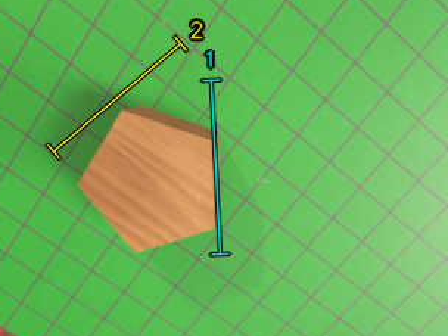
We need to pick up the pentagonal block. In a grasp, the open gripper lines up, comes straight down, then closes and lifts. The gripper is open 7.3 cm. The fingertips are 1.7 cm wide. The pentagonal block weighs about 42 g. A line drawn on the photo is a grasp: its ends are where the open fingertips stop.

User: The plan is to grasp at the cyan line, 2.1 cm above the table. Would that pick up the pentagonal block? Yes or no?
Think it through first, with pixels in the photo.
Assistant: Open fingertips: (211, 80) and (220, 254)
Way in: clear.
The fingers overlap it by 1.1 cm from their tips.
Width at the pads: 4.1 cm
Once gripped, the pads press on it about 20° from head-on.
Weight: about 42 g
Center of mass: (159, 177), 2.2 cm horizontally from the middle of where it's gripped
The pads can hold that.
Answer: Yes
